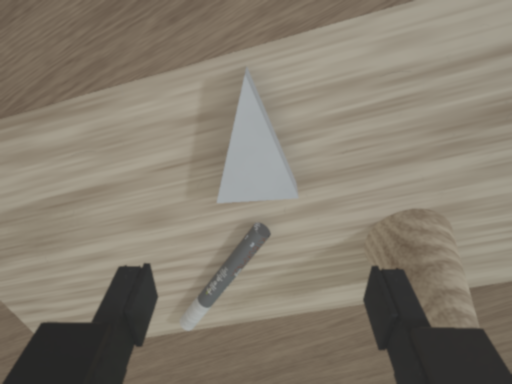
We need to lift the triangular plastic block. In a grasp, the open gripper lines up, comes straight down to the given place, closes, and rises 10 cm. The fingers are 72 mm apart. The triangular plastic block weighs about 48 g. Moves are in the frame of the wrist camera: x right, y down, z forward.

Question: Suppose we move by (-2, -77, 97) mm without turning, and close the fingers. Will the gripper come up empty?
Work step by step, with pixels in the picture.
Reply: Open fingertips: (198, 117) and (312, 117)
Their height above the table: 12 mm
Way in: clear.
The fingers overlap it by 10 mm from their tips.
Width at the pads: 24 mm
Once gripped, the pads press on it about 20° from head-on.
Weight: about 48 g
Center of mass: (254, 157), 28 mm horizontally from the middle of where it's gripped
The pads can hold that.
Answer: No.

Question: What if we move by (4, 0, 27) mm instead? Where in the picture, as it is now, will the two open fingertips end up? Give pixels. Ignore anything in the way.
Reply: (184, 263) and (355, 265)

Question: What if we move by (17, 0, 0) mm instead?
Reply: (203, 280) and (415, 282)
